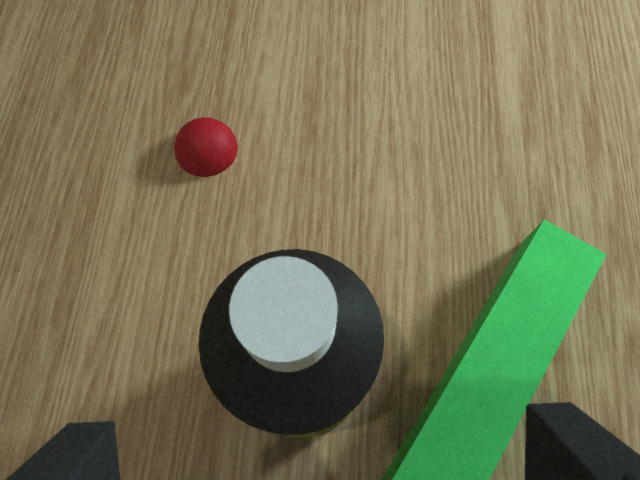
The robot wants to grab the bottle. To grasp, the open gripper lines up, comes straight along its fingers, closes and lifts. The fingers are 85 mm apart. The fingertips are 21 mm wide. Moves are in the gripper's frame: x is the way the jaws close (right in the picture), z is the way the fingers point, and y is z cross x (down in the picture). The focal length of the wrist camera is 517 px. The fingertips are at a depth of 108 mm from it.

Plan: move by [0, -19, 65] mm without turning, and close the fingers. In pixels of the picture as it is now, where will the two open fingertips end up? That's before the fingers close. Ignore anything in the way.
[188, 300] and [447, 290]

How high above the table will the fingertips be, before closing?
90 mm

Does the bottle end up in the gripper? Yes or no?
Yes
